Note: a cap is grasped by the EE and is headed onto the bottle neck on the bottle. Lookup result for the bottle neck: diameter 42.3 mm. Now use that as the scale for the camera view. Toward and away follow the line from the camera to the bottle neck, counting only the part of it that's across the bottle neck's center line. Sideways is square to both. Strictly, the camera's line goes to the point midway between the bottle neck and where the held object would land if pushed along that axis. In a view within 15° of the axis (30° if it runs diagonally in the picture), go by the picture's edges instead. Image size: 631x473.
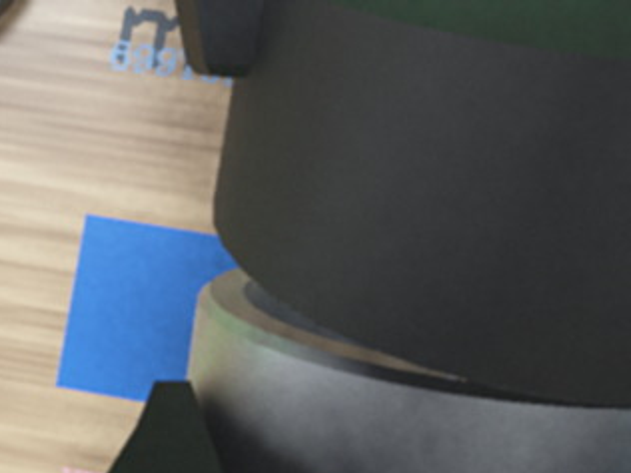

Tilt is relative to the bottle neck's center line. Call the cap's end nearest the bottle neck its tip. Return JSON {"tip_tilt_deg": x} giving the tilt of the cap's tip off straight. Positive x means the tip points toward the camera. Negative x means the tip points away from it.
{"tip_tilt_deg": -14}
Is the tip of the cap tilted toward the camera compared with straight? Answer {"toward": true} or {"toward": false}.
{"toward": false}
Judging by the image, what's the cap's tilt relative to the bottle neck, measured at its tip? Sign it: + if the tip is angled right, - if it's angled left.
-6°
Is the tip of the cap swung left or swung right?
It's swung left.
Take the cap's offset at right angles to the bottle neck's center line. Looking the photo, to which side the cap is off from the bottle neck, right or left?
Right
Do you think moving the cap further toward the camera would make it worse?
Yes
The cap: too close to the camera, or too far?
Too close
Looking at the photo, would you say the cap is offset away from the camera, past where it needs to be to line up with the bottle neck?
No
